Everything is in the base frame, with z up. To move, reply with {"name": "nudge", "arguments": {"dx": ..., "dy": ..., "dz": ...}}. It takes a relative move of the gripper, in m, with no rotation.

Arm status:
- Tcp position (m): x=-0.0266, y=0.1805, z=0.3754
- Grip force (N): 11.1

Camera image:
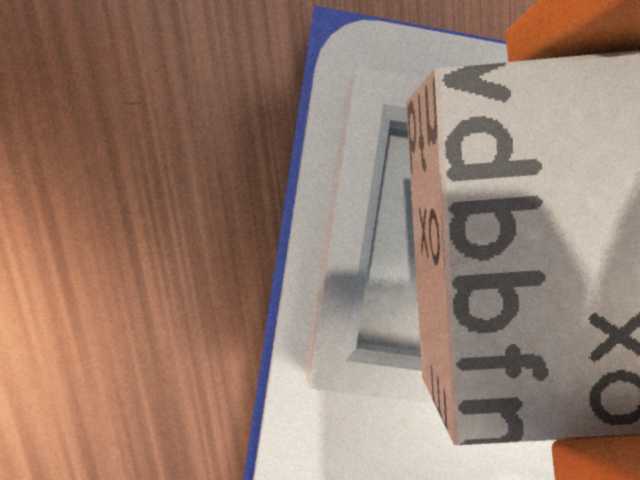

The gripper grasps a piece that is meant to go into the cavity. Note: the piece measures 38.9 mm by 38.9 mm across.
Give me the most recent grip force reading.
11.1 N

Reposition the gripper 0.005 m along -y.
{"name": "nudge", "arguments": {"dx": 0.0000, "dy": -0.0050, "dz": 0.0000}}
